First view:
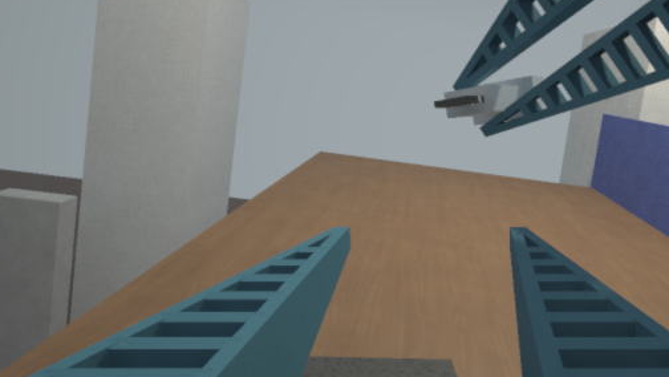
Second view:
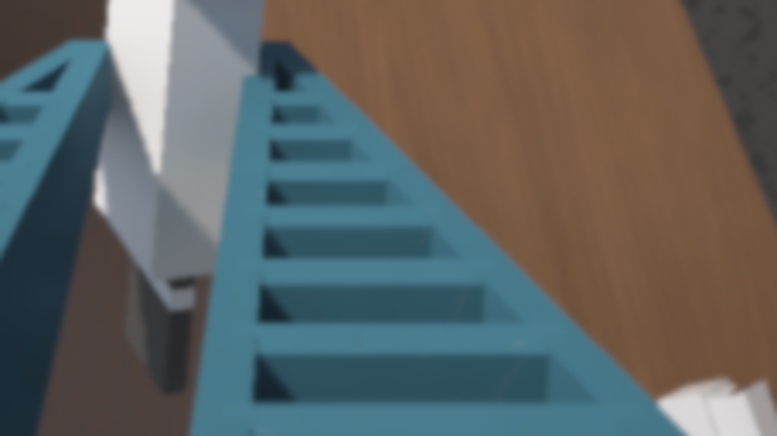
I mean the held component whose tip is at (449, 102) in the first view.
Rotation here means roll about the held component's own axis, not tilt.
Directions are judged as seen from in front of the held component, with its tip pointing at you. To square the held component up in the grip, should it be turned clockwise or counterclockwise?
Counterclockwise

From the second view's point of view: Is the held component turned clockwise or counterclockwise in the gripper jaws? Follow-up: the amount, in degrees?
Counterclockwise, 25°

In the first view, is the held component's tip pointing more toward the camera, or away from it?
Toward
